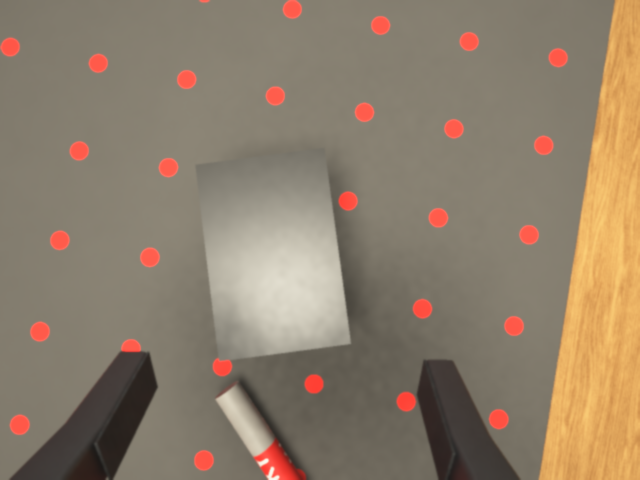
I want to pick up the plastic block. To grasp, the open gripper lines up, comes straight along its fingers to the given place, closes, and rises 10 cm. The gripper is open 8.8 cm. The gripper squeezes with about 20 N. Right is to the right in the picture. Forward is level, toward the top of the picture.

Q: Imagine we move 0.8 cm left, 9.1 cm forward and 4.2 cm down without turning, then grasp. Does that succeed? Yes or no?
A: No

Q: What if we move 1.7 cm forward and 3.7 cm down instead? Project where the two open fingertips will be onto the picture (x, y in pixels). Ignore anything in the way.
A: (192, 304) and (396, 310)

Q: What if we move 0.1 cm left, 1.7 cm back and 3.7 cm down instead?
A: (188, 383) and (394, 389)

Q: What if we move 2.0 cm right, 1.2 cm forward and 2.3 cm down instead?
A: (230, 320) and (454, 326)

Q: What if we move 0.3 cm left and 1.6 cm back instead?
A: (144, 418) and (411, 426)

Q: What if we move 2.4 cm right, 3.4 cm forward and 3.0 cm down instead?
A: (245, 264) and (458, 269)

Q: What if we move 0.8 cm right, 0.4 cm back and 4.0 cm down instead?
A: (212, 351) and (414, 356)

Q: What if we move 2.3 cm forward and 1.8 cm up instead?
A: (127, 306) and (435, 314)
